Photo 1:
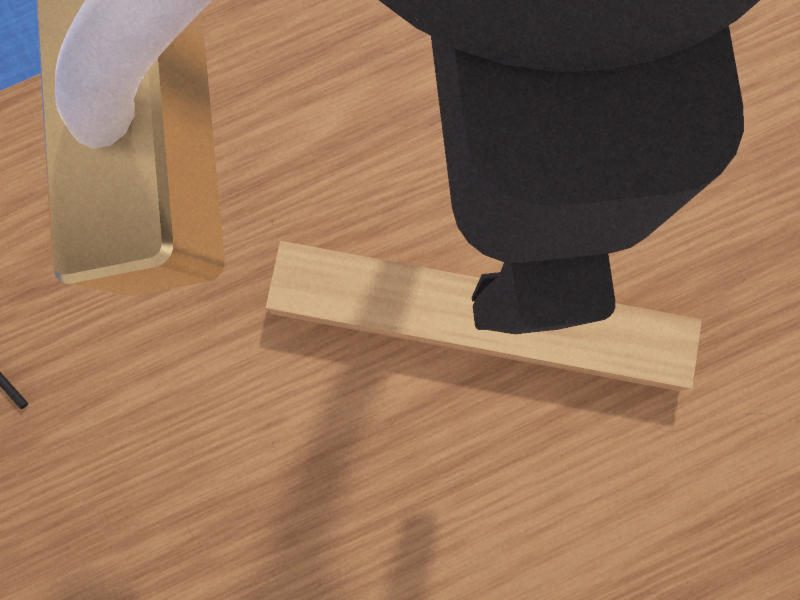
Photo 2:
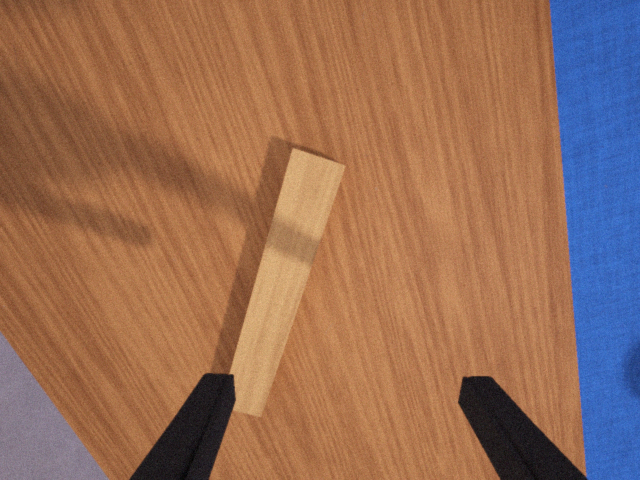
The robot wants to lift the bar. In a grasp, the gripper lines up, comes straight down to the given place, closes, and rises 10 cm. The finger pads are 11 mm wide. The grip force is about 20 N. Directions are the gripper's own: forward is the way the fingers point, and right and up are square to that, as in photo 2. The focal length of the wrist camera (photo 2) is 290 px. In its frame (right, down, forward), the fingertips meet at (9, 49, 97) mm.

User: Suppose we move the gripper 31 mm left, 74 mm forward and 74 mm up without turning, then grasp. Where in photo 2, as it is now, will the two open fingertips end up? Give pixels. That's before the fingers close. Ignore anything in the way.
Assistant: (204, 154) and (352, 156)

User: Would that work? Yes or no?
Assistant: Yes

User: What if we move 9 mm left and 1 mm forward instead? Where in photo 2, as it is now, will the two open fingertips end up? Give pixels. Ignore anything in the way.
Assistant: (211, 383) and (432, 385)

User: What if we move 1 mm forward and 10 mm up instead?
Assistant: (234, 358) and (462, 360)
